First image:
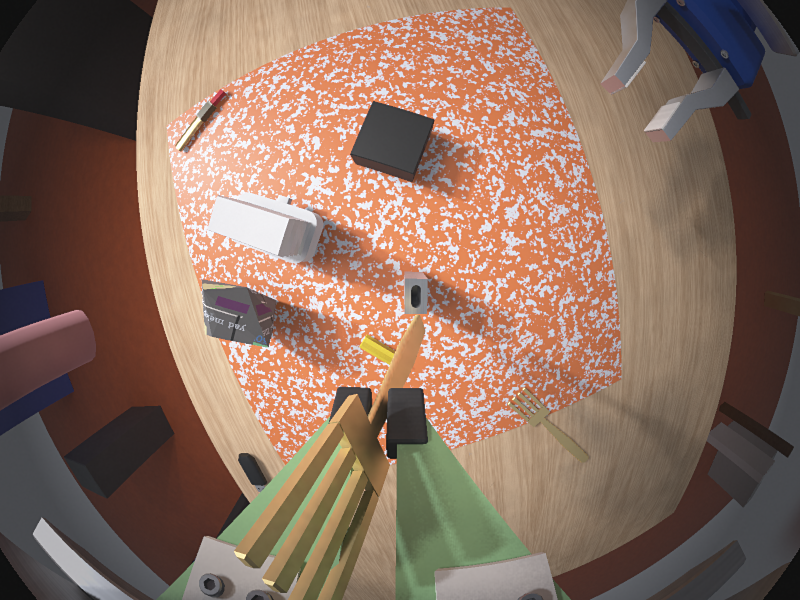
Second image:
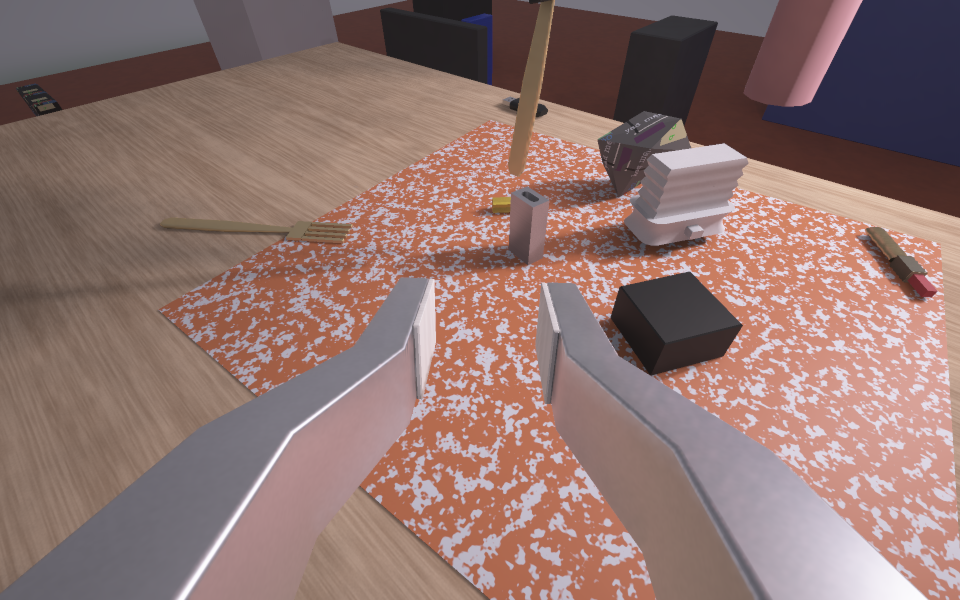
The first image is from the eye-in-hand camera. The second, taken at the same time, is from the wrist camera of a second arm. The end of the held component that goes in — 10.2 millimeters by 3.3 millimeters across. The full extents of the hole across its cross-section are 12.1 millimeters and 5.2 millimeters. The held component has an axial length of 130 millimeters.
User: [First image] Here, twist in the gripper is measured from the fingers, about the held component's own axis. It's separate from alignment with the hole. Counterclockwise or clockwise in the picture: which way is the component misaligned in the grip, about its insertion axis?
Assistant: counterclockwise
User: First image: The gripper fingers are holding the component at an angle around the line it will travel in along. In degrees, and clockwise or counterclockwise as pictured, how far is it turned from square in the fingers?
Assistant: 19.8 degrees, counterclockwise
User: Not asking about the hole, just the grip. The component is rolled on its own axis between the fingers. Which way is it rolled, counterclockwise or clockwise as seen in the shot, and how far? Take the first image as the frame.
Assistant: Counterclockwise, 19.8°
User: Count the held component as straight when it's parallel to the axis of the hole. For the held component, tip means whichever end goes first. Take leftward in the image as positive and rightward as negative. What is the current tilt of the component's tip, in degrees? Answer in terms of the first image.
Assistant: -9.9°
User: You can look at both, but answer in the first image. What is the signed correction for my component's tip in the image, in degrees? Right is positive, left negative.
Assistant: -9.9°
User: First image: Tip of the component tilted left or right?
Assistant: Right
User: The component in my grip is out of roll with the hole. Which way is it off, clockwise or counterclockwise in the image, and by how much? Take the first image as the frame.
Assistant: Counterclockwise, by 19.9°.
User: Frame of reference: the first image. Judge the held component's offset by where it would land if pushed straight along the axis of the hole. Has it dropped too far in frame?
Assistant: Yes
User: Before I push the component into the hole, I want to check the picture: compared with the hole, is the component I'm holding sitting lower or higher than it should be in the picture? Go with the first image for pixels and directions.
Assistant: lower
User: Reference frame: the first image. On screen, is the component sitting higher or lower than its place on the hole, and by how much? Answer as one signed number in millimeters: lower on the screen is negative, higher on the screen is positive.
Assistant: -11.4 mm
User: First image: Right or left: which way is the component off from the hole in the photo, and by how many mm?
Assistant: Right, 2.1 mm
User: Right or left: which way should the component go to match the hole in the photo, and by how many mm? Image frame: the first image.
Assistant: Left, 2.1 mm
